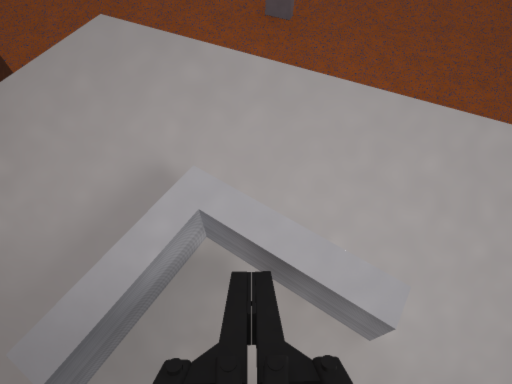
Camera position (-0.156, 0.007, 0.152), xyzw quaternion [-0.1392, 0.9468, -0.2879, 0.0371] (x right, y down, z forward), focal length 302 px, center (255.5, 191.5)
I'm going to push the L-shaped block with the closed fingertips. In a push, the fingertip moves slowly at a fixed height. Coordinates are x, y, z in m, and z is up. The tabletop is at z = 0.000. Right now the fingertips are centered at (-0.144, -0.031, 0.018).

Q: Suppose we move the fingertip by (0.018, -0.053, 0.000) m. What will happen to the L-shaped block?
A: It slides, and turns counterclockwise by about 35° (seen from above).

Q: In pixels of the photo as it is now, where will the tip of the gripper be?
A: (249, 182)
